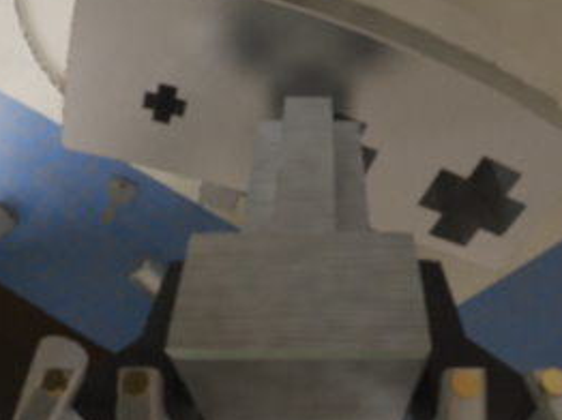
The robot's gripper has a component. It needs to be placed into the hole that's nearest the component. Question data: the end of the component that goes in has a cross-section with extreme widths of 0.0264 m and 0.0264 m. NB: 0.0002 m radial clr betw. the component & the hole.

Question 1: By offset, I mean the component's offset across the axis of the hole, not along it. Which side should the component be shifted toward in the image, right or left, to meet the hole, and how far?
Right, 6.5 mm
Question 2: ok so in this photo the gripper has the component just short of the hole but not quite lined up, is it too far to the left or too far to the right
too far to the left
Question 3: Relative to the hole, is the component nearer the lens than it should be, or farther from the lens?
Nearer
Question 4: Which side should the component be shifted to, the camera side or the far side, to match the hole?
The far side, 12.2 mm.
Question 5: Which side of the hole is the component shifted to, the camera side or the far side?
The camera side, 12.2 mm.
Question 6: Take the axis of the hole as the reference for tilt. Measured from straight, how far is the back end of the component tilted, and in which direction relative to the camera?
3°, away from the camera
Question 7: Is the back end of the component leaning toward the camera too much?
No
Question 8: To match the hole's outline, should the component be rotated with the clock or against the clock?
with
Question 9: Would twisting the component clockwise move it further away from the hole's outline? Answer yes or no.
No
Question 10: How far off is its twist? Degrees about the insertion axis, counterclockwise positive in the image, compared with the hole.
+22
